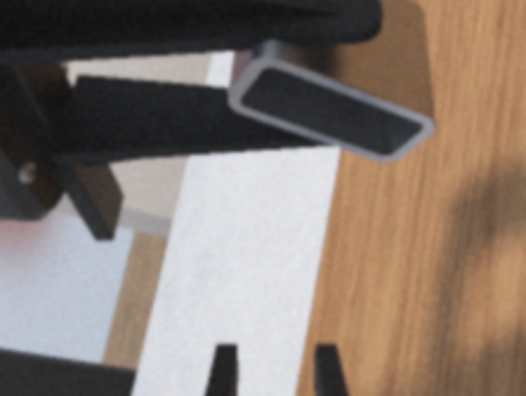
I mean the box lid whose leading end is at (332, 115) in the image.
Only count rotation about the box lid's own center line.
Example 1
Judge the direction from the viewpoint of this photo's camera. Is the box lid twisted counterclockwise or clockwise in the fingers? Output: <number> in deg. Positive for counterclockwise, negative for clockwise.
-30

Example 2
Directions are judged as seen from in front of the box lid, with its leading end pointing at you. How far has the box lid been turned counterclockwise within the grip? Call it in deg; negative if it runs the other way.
-30
